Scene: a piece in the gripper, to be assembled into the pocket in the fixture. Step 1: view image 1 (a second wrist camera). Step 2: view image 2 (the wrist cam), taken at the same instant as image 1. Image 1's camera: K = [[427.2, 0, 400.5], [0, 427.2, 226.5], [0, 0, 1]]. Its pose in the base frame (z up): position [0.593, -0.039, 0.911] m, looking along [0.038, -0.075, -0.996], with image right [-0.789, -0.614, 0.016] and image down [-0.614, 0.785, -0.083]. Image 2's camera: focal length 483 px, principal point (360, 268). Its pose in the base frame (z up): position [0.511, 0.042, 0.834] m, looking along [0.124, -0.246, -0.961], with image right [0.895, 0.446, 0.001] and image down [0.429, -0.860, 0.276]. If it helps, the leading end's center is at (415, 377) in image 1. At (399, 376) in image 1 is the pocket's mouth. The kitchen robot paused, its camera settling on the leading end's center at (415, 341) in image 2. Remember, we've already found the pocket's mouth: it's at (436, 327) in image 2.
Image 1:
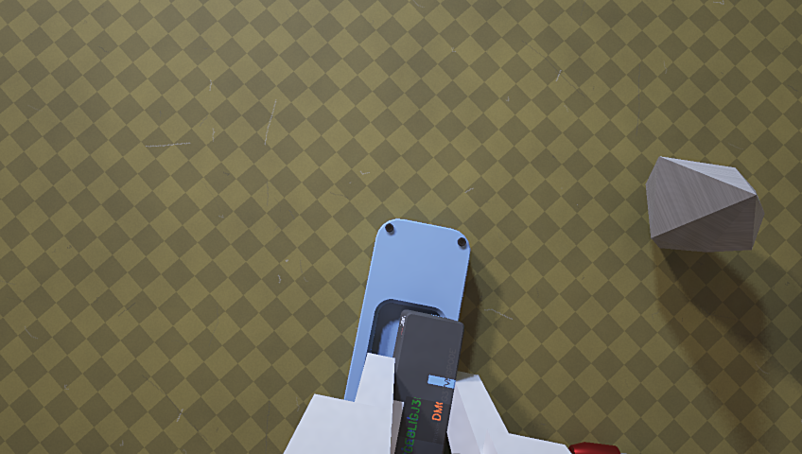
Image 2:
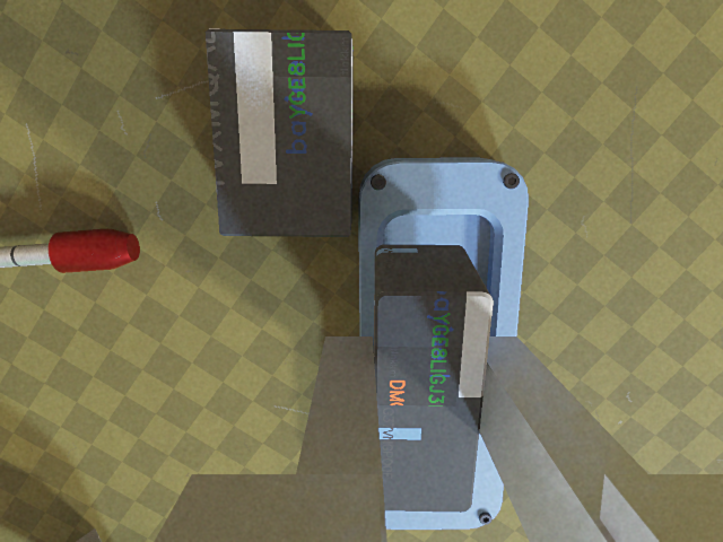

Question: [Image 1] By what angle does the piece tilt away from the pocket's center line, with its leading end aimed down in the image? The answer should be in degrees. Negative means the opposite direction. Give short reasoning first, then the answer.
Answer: Leading end at (415, 377)
30 mm back along its center line: (421, 391)
If it were straight, that would be at (418, 397)
The difference has a component of 5.7 px up in the image
At about 2.58 px/mm, that's 5.7 / 2.58 = 2.2 mm
Its back end leans asin(2.2 / 30) = 4° that way, so its leading end points down in the image
So: 4
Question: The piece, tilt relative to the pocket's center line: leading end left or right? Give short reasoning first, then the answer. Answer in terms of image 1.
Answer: Leading end at (415, 377)
30 mm back along its center line: (421, 391)
If it were straight, that would be at (418, 397)
The difference has a component of 3.2 px right
At about 2.5 px/mm, that's 3.2 / 2.5 = 1.3 mm
Its back end leans asin(1.3 / 30) = 2° that way, so its leading end points left
So: Left
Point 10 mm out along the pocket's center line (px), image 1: (400, 382)
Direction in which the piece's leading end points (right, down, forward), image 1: [-0.06, 0.16, 0.99]
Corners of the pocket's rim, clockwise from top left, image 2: (383, 216), (498, 215), (483, 424), (382, 425)
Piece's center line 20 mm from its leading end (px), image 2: (422, 381)
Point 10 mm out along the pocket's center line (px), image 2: (442, 341)
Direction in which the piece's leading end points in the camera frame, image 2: [0.03, -0.35, 0.94]
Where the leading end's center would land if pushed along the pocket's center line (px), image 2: (414, 334)
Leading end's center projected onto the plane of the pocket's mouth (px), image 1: (414, 374)
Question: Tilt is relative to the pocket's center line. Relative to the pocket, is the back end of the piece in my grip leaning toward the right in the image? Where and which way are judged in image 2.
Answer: No
